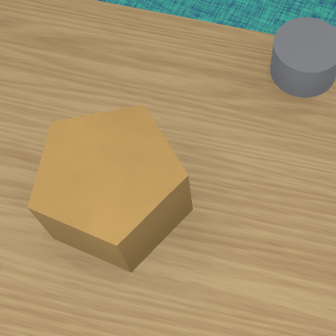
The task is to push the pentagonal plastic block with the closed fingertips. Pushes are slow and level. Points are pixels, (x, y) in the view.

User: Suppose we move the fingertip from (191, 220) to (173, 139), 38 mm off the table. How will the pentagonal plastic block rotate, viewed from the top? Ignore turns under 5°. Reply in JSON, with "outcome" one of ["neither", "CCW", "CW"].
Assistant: {"outcome": "CCW"}
